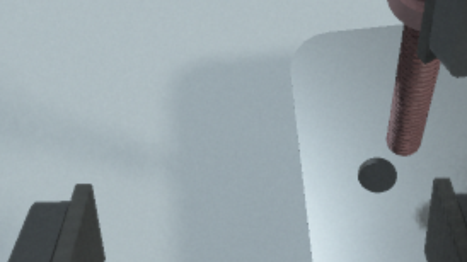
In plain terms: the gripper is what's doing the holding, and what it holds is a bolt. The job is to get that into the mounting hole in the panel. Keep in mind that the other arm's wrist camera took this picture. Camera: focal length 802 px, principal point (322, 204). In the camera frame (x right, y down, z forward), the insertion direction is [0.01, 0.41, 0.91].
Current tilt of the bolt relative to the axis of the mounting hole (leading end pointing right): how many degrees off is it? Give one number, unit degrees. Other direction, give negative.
-1

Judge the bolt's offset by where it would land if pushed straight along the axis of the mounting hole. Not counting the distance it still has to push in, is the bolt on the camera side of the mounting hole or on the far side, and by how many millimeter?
On the camera side, 3 mm.

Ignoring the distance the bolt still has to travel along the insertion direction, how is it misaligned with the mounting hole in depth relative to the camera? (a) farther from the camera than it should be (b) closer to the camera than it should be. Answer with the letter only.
b

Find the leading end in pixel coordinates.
(403, 141)

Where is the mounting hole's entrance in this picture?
(377, 174)

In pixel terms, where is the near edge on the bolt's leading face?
(401, 156)

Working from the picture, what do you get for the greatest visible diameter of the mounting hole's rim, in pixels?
40

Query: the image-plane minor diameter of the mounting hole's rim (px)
35

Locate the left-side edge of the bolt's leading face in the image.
(386, 139)

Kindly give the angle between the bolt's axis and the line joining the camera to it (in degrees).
28

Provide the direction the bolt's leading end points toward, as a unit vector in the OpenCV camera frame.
[0.00, 0.39, 0.92]

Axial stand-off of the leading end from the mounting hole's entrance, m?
0.019 m

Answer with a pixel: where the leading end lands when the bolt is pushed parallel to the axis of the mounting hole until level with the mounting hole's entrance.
(395, 189)

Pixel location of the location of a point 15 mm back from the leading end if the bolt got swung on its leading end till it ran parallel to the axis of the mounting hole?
(411, 93)

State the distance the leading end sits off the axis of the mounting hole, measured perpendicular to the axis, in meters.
0.005
